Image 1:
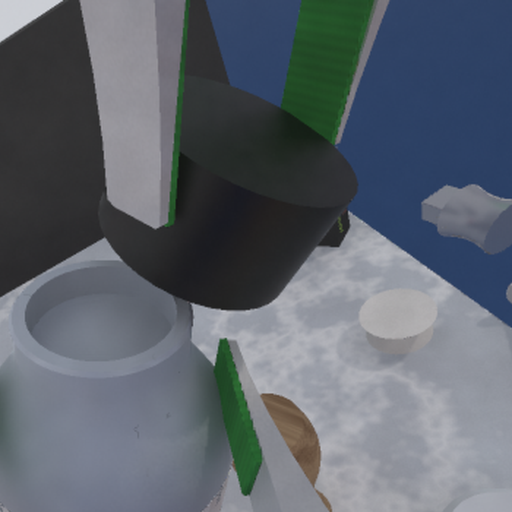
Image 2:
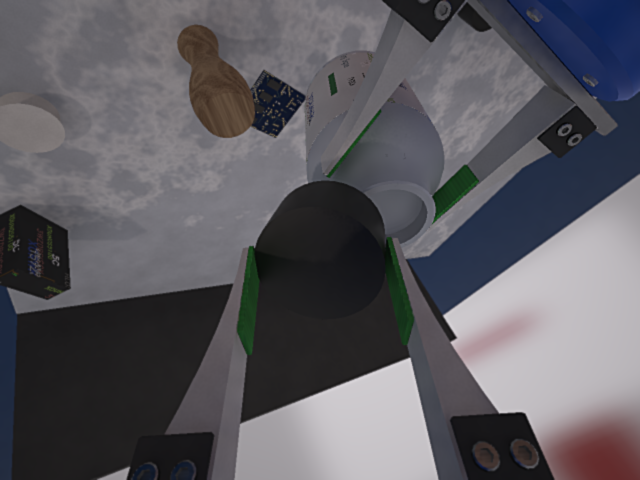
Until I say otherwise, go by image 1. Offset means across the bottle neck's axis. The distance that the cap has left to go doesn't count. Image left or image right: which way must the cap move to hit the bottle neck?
Image left
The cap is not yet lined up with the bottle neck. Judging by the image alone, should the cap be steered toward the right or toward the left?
Toward the left
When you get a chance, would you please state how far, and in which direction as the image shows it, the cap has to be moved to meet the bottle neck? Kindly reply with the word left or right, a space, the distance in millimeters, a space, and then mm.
left 21.3 mm
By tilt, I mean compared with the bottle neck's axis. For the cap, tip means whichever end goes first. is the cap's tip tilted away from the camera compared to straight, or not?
yes
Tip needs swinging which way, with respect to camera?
Toward the camera.
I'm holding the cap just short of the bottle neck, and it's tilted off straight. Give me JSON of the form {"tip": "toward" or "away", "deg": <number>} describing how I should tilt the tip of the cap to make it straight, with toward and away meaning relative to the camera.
{"tip": "toward", "deg": 4.3}
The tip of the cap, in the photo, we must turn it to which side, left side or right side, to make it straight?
right
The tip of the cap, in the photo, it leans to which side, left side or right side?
left
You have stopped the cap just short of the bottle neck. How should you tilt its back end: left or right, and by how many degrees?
Left, 19.3°
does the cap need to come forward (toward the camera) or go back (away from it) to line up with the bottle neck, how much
forward, 17.6 mm
